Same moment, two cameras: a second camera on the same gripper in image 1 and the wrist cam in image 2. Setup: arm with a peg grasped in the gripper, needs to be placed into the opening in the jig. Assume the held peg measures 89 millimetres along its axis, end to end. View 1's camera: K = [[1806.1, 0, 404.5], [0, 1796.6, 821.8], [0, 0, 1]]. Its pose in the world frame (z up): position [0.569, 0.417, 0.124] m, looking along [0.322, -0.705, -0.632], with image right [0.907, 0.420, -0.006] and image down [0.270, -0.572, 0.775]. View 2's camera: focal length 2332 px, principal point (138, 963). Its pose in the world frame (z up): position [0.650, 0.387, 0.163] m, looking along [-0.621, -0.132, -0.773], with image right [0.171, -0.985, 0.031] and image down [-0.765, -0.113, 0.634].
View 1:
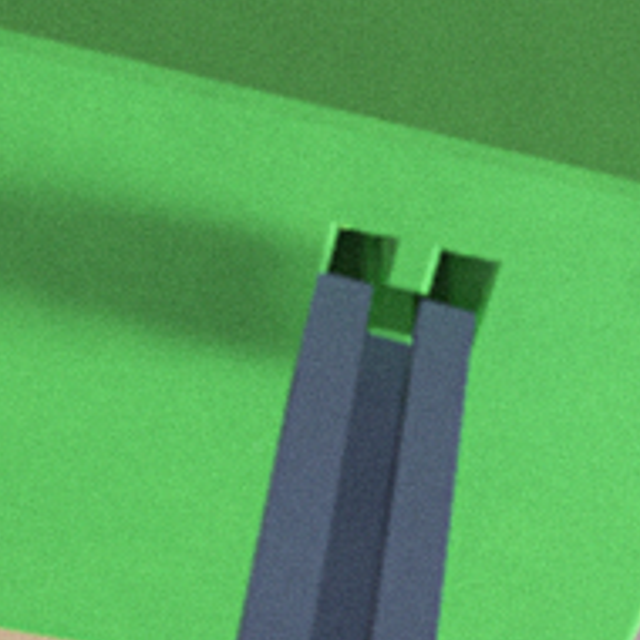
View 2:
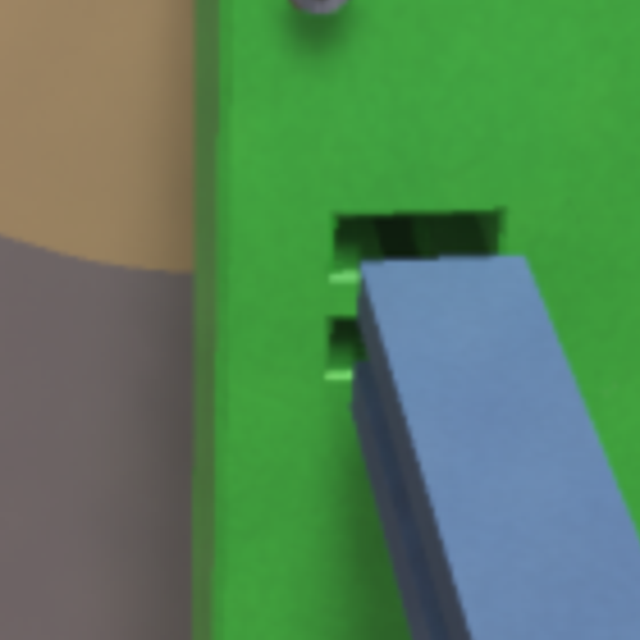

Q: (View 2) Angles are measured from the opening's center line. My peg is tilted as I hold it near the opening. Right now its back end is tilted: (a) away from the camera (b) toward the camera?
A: a

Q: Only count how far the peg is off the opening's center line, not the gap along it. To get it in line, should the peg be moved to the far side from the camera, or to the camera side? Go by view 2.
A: To the camera side, 1.2 mm.

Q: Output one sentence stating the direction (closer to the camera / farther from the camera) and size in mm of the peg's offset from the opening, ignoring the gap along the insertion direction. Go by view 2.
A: The peg is 1.2 mm farther from the camera.

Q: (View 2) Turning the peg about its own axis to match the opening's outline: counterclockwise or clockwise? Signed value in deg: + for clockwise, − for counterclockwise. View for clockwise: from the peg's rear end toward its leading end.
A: 0

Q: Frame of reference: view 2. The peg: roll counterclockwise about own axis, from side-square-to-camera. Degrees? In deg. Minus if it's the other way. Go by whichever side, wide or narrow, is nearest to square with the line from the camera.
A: -21
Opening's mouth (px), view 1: (396, 313)
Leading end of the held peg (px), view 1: (378, 356)
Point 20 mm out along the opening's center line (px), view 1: (393, 527)
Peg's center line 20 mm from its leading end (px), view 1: (340, 582)
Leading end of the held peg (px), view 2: (435, 334)
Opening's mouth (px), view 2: (413, 296)
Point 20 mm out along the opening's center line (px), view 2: (459, 448)
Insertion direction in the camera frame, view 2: [-0.03, -0.63, 0.77]
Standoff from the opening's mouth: 3.5 mm
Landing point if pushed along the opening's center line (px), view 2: (427, 310)
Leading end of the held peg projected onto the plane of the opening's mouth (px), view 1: (379, 322)

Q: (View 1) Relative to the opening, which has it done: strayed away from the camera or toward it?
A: away

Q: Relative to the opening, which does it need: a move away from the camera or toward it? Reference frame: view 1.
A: toward

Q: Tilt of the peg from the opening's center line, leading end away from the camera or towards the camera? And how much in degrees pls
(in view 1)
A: Towards, 1 degree
